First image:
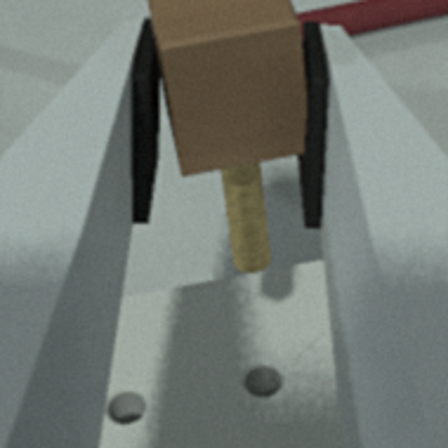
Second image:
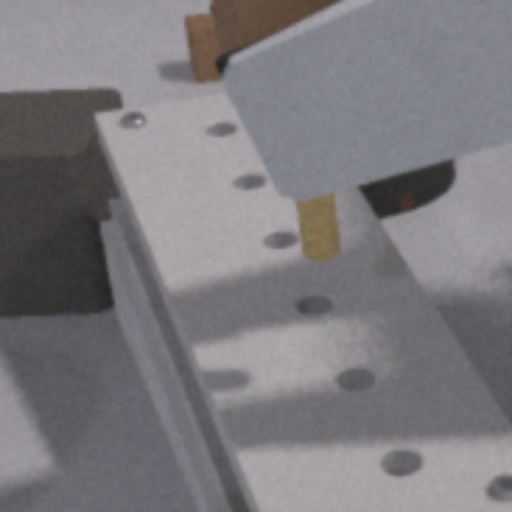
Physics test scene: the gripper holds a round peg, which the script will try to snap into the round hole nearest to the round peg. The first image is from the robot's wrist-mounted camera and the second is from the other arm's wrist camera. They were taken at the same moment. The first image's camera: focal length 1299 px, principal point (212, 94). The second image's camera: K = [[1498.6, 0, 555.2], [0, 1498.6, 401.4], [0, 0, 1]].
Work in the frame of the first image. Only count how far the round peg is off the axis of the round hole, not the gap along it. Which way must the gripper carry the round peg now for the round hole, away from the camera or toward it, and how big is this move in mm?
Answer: Toward the camera, 3.3 mm.
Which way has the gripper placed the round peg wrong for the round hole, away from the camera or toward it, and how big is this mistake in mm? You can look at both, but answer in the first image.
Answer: Away from the camera, 3.3 mm.
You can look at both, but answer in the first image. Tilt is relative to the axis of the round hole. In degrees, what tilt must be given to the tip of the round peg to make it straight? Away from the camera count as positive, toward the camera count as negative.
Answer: +3°
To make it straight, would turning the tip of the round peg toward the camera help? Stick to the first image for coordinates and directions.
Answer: No
